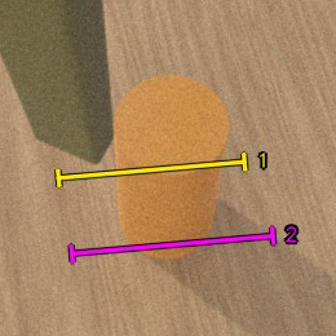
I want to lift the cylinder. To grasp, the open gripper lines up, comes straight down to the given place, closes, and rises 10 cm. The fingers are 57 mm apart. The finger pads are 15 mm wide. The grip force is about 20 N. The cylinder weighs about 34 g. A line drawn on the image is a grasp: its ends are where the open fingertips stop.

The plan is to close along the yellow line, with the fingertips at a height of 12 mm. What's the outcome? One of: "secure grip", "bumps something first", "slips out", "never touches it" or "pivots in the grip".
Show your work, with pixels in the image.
Open fingertips: (58, 178) and (244, 161)
Way in: clear.
The fingers overlap it by 45 mm from their tips.
Width at the pads: 27 mm
Once gripped, the pads press on it about 15° from head-on.
Weight: about 34 g
Center of mass: (168, 173), 10 mm horizontally from the middle of where it's gripped
The pads can hold that.
Answer: secure grip
